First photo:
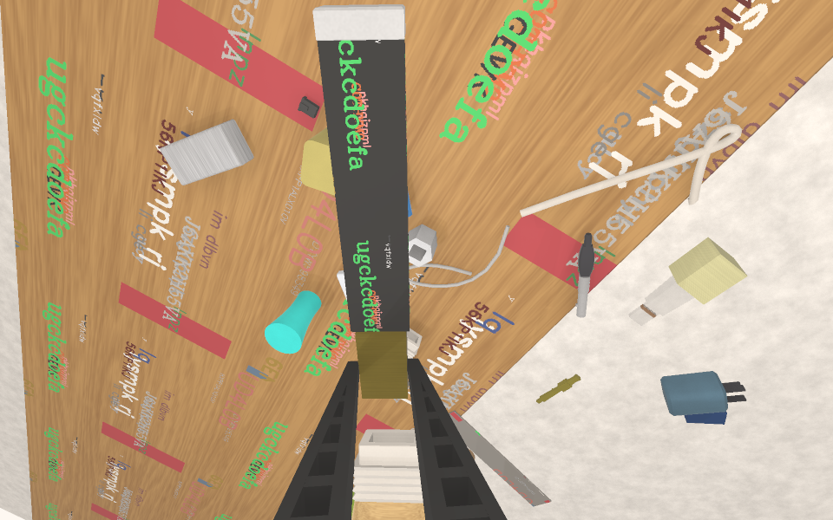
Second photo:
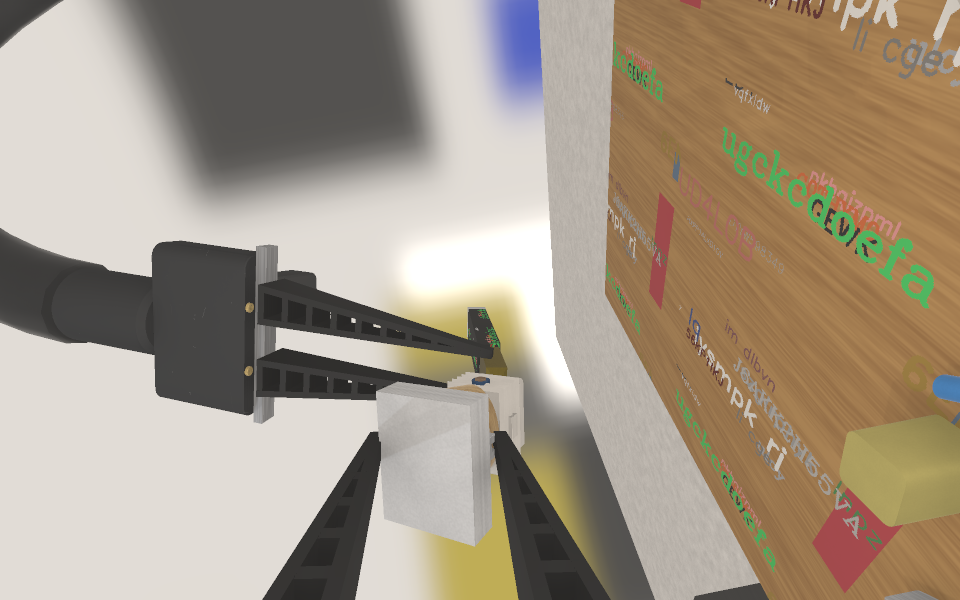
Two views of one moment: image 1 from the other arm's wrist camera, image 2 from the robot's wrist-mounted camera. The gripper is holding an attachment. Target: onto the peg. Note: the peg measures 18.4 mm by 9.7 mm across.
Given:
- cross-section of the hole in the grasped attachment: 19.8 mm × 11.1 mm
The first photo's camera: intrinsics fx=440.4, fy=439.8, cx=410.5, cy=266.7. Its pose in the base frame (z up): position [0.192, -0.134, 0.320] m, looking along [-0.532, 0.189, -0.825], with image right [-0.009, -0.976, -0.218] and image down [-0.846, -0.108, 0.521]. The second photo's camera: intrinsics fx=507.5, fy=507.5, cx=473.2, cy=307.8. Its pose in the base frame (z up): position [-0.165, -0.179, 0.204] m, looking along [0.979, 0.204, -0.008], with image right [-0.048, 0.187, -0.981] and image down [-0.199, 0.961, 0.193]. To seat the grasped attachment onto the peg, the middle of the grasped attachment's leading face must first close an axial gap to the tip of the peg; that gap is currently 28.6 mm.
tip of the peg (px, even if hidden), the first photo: [385, 392]
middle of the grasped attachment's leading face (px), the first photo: [392, 437]
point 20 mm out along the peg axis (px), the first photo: [387, 423]
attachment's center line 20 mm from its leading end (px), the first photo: [393, 481]
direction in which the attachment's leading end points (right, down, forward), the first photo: [-0.02, -1.00, -0.01]
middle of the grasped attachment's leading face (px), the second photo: [502, 408]
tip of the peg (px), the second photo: [496, 388]
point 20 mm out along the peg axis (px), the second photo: [501, 404]
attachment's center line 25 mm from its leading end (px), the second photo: [471, 431]
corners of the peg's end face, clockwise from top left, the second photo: [490, 372], [503, 372], [502, 403], [489, 403]
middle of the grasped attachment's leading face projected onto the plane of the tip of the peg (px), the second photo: [494, 384]
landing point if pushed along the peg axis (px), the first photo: [390, 393]

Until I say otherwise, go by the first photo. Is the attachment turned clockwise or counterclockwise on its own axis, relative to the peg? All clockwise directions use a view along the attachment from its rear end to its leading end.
counterclockwise

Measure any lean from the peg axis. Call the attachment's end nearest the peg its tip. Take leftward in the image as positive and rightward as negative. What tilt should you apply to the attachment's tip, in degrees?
2°

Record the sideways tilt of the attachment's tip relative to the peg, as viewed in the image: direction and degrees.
Right, 2°

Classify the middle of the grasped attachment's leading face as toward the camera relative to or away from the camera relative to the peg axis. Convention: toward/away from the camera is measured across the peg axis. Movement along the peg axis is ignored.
toward

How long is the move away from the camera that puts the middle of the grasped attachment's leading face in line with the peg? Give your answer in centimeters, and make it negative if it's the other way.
0.10

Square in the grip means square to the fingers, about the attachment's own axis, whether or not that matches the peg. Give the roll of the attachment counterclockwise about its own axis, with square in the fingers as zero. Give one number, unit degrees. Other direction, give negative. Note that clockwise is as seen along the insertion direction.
4

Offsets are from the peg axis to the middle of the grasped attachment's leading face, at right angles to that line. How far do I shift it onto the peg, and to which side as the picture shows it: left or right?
1.7 mm to the left

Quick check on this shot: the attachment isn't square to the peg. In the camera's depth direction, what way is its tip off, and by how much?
Away from the camera, 32°

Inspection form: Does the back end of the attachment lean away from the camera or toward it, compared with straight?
The back end leans 32° toward the camera.

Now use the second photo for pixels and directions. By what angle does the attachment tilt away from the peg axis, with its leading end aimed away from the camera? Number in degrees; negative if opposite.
12
